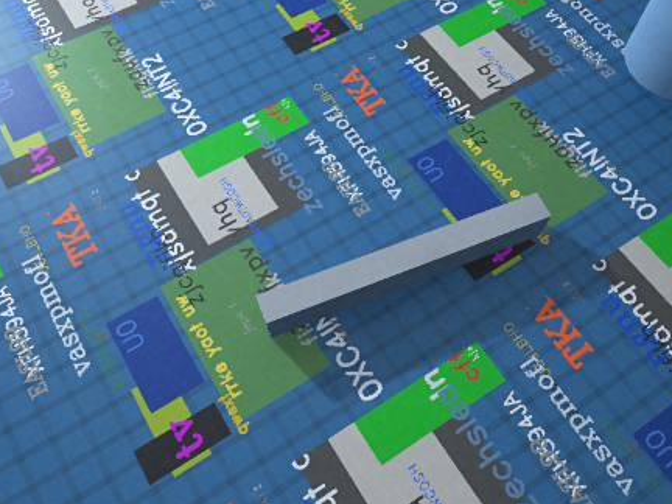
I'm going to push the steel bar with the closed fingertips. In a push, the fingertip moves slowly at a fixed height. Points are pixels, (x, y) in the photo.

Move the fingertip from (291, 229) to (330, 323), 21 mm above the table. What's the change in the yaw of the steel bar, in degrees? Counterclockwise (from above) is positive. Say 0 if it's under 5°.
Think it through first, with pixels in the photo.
In the photo, it goes mostly down.
The center of mass is at (407, 263).
The push's line passes left of the center of mass.
Pushing down, left of the center of mass, turns it counterclockwise.
Answer: 21
